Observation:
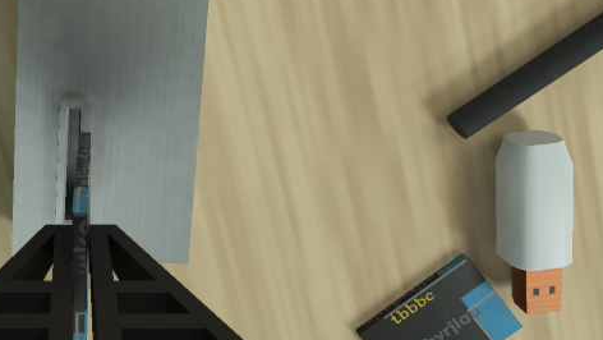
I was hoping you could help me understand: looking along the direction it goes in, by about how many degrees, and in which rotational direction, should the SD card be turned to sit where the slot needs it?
2° clockwise
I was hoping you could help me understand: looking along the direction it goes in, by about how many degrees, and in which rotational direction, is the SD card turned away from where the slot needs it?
2° counterclockwise
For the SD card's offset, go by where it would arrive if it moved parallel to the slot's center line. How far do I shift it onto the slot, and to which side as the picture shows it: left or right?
2.2 mm to the left
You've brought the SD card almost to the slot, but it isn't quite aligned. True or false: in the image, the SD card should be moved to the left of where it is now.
True
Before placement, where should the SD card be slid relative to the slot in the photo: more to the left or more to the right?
It should be slid more to the left.
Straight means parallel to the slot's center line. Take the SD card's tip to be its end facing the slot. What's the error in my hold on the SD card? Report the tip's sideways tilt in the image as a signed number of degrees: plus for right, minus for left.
3°
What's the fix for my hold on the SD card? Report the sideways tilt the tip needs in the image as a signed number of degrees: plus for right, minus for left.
-3°
